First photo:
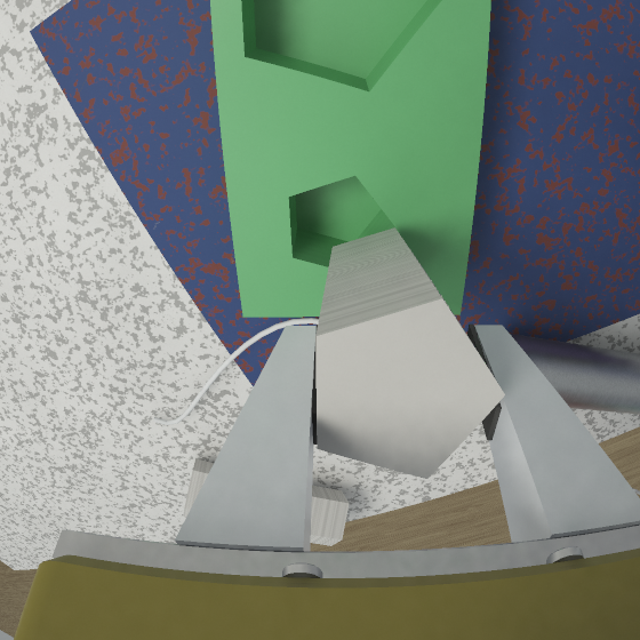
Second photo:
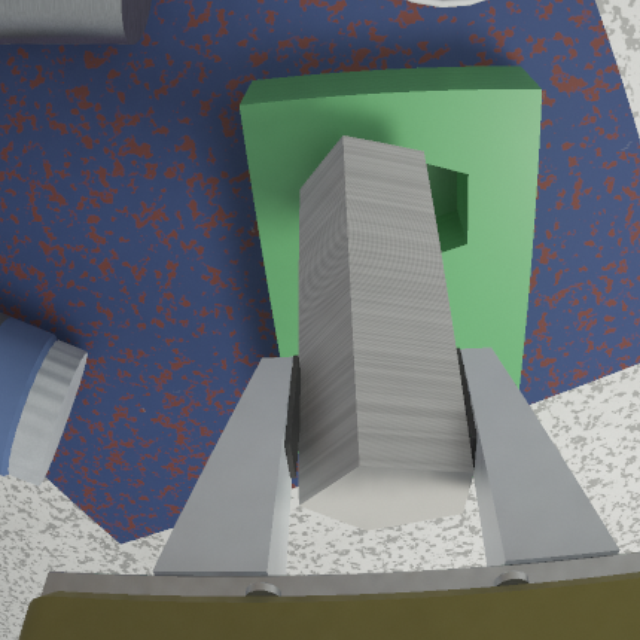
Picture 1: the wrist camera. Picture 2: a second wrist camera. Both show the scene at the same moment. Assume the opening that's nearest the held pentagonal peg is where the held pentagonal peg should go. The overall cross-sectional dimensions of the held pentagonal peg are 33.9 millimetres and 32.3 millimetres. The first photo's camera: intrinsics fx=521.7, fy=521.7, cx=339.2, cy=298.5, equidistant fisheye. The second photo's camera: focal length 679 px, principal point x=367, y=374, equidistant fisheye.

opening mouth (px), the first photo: x=337, y=227
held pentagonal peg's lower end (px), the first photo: x=376, y=279
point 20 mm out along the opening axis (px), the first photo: x=337, y=257
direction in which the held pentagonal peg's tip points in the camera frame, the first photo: [0.02, -0.26, 0.96]
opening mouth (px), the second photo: x=414, y=212
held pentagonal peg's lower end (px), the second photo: x=367, y=184
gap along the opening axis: 10.0 mm
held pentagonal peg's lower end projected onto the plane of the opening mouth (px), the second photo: x=367, y=170
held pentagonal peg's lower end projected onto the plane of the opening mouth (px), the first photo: x=374, y=263
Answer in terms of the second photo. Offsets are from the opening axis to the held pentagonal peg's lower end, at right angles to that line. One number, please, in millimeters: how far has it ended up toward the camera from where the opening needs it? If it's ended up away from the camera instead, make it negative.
+14.6 mm
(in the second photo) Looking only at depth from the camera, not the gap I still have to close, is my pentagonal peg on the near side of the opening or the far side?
It's on the near side.
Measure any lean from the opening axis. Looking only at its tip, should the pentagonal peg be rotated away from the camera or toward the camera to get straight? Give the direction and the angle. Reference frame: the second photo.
Away from the camera, 19°
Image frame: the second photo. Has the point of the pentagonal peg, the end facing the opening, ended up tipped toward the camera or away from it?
Toward the camera
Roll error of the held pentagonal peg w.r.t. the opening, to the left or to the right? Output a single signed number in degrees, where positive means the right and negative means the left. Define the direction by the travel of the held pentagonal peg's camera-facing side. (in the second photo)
1
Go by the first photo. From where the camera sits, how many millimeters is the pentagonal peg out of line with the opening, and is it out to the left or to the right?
11.7 mm, to the right
